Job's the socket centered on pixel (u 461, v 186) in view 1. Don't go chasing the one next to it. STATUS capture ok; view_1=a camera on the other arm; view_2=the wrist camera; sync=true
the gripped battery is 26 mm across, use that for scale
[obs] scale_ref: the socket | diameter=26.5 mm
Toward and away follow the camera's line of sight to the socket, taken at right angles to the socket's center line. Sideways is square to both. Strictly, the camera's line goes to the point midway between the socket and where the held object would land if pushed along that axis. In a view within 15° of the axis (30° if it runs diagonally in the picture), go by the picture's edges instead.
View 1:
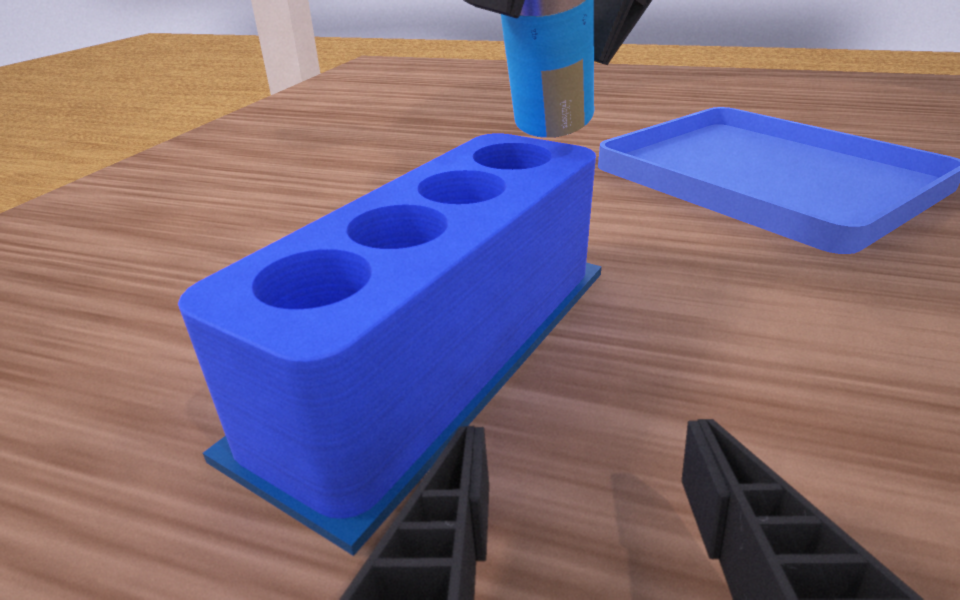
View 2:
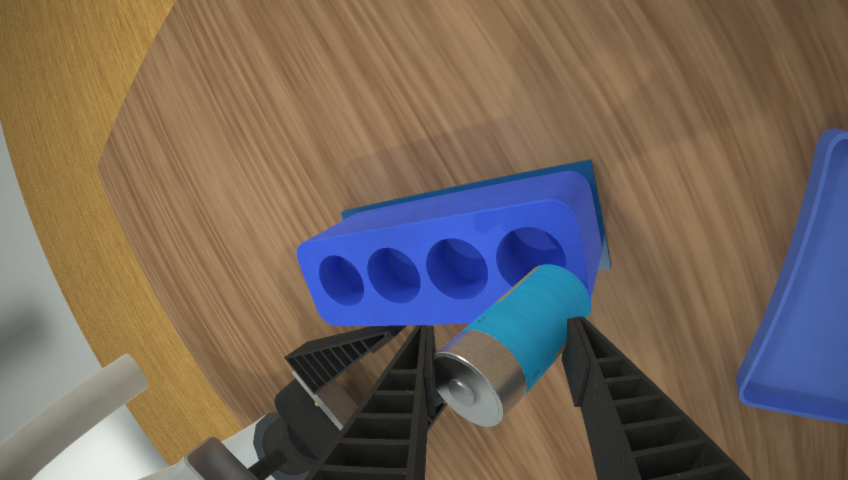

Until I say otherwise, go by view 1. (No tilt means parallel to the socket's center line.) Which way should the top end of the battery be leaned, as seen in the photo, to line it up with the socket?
Right

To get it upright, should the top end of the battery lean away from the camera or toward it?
away

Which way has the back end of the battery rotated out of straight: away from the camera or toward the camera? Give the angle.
Toward the camera, 18.6°

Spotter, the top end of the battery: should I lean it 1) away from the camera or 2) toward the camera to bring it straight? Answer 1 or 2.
1

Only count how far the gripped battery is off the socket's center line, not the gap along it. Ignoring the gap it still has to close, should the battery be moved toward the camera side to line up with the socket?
Yes

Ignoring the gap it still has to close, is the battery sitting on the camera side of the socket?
No

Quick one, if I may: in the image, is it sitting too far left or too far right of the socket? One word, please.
right

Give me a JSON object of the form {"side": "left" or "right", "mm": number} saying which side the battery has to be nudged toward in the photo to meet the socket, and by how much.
{"side": "left", "mm": 28}
